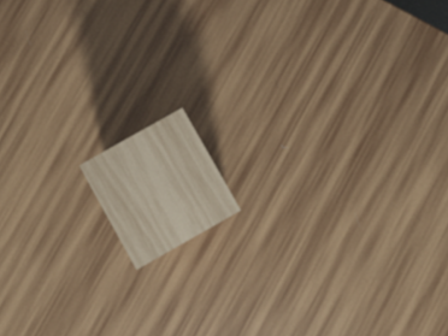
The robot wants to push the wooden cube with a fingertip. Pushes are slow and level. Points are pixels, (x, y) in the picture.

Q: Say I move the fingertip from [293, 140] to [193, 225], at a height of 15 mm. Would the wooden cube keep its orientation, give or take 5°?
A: No
